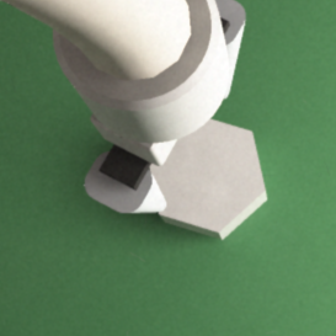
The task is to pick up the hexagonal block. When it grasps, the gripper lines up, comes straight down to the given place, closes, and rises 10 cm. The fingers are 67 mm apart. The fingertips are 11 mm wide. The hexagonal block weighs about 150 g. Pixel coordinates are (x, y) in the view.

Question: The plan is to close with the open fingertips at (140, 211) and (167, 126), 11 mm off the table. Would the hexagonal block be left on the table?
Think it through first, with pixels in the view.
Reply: Way in: clear.
The fingers overlap it by 22 mm from their tips.
They meet a corner or a slope.
That's too steep for friction to hold.
Answer: Yes
